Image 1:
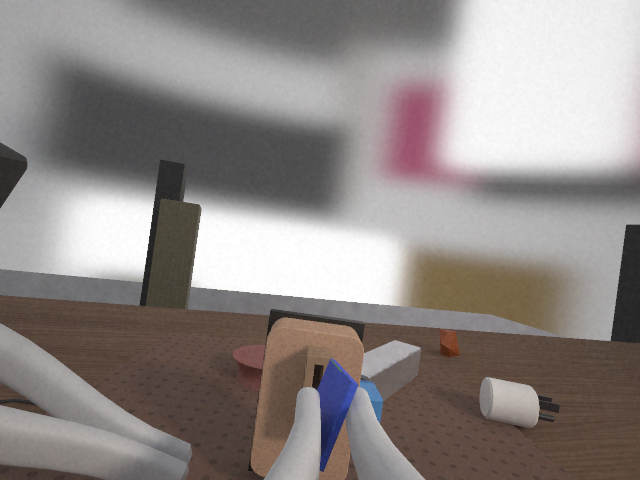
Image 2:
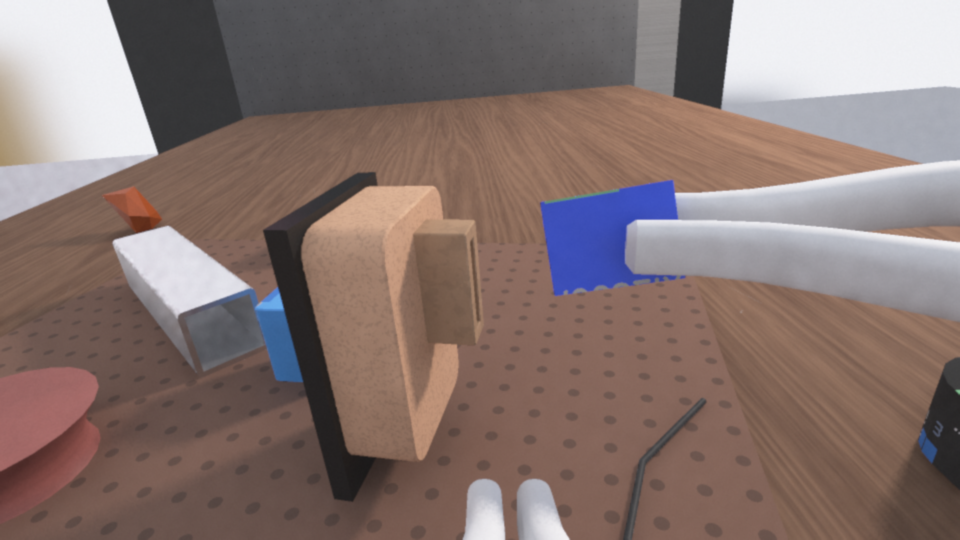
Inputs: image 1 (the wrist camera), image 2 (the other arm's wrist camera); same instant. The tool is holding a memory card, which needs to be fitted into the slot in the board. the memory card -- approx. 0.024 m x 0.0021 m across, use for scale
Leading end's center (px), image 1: (319, 390)
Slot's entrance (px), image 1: (314, 395)
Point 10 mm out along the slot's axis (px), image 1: (315, 407)
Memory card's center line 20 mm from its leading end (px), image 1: (329, 410)
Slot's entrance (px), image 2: (475, 283)
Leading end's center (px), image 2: (547, 249)
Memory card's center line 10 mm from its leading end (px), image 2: (587, 243)
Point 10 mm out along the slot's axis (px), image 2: (512, 285)
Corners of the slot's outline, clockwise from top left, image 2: (473, 237), (480, 321), (477, 327), (470, 242)
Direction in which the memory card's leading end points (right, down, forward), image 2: [-0.97, 0.15, 0.17]
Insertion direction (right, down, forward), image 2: [-0.97, -0.02, 0.22]
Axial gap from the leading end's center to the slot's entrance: 19.5 mm
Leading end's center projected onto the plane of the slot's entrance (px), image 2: (472, 247)
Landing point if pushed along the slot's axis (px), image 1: (318, 371)
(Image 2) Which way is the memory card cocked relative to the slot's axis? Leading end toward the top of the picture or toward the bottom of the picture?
Down
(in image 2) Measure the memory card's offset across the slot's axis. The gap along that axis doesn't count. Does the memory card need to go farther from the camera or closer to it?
Farther from the camera, by 4.3 mm.
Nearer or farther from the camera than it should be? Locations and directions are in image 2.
nearer
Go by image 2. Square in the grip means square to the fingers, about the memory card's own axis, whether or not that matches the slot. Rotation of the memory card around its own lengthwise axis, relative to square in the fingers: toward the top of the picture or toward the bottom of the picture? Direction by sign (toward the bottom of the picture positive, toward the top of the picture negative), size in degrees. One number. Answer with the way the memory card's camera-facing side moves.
-24
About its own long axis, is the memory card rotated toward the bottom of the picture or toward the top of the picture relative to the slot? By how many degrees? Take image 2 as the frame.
17° up
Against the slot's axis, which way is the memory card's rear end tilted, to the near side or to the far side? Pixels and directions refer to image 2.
Far side
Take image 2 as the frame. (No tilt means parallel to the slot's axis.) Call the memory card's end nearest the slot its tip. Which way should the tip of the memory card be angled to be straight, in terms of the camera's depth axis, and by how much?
Away from the camera, 3°
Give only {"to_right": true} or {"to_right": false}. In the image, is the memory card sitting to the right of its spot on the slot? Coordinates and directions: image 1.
{"to_right": true}
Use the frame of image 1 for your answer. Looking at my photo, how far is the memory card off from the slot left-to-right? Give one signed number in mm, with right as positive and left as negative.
+1.9 mm
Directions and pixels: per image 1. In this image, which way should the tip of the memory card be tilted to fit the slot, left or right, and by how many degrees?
Right, 8 degrees
